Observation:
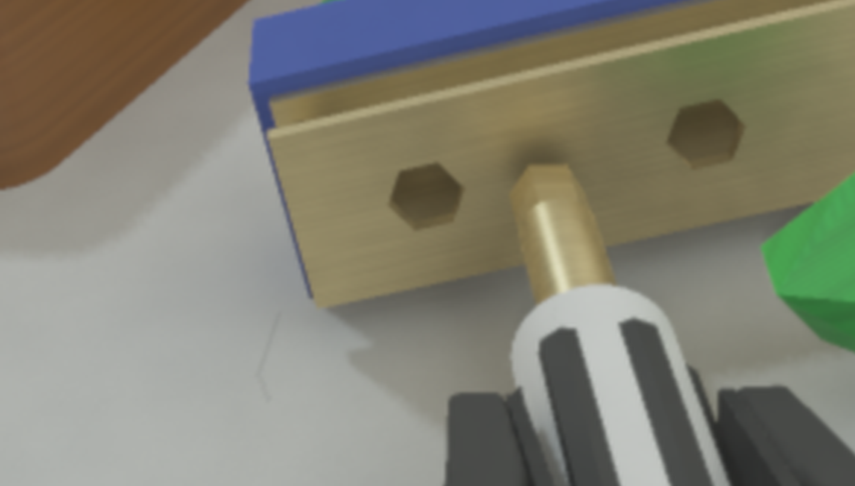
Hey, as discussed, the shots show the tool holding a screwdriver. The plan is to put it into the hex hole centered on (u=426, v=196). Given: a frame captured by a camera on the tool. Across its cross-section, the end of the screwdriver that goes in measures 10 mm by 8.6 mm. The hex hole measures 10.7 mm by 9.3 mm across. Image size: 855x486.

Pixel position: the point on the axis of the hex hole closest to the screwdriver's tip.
(428, 210)
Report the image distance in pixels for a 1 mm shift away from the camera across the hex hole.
6.7
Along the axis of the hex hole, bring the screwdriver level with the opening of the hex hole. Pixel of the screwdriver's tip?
(542, 177)
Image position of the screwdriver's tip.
(546, 191)
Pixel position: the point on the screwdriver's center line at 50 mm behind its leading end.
(618, 439)
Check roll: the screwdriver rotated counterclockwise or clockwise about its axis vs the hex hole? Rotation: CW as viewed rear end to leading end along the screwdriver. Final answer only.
Clockwise
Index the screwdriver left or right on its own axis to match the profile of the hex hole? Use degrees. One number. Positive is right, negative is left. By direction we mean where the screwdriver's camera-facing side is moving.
-13
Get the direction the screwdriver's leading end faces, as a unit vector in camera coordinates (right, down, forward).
[0.02, -0.40, 0.92]
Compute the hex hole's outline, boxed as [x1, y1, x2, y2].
[389, 163, 463, 229]
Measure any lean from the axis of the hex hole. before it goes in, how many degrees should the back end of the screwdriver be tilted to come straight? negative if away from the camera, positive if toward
+6°
